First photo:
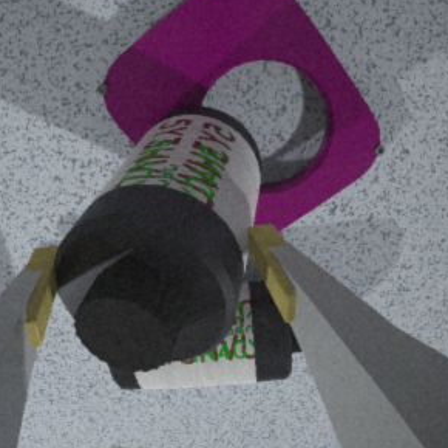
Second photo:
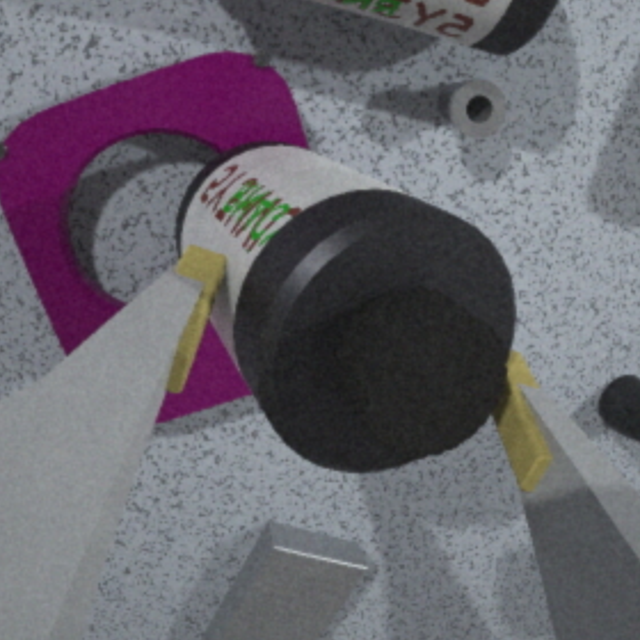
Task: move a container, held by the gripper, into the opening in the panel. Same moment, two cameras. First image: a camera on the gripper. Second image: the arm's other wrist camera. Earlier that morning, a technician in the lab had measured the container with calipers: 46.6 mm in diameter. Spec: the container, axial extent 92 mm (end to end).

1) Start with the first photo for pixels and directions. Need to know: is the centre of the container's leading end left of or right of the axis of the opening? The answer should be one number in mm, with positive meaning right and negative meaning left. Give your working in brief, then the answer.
Leading end at (201, 162), opening at (265, 128)
Gap along the axis ≈ 7.9 mm
Pushed straight in, it lands at (201, 156)
Its miss has a component of 67.1 px left
Scale that way ≈ 2.53 px/mm
Offset = 67.1 / 2.53 = 26.5 mm
Answer: -26.5

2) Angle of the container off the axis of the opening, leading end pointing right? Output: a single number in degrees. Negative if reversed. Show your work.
Leading end at (201, 162)
50 mm back along its center line: (169, 234)
If it were straight, that would be at (197, 222)
The difference has a component of 30.3 px left
At about 3.46 px/mm, that's 30.3 / 3.46 = 8.8 mm
Its tail end leans asin(8.8 / 50) = 10° that way, so its leading end points right
Answer: 10

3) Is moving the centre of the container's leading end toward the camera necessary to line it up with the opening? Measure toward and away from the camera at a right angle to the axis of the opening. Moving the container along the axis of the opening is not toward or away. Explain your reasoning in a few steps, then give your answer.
The first photo: leading end at (201, 162), opening at (265, 128)
The second photo: leading end at (262, 228), opening at (158, 230)
Let g be the gap along the axis, d the offset away from the first photo's camera, and s the offset to the right in the first photo
s ≈ -26.5 mm
In the first photo it looks 2.8 mm out along the axis: 0.28 g + 0.93 d + 0.25 s = 2.8
In the second photo it looks -5.6 mm out along the axis: 0.29 g - 0.96 d + 0.02 s = -5.6
Solving: g = 8.0 mm, d = 7.7 mm
Answer: Yes

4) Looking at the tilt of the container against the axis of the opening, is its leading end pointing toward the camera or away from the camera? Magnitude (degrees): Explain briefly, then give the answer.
Leading end at (201, 162)
50 mm back along its center line: (169, 234)
If it were straight, that would be at (197, 222)
The difference has a component of 9.1 px away from the camera
At about 3.13 px/mm, that's 9.1 / 3.13 = 2.9 mm
Its tail end leans asin(2.9 / 50) = 3° that way, so its leading end points toward the camera
Answer: 3 deg toward
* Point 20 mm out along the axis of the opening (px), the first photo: (271, 143)
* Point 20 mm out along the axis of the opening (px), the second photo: (154, 254)
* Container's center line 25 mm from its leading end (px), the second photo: (292, 255)
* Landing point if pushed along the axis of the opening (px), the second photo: (259, 220)
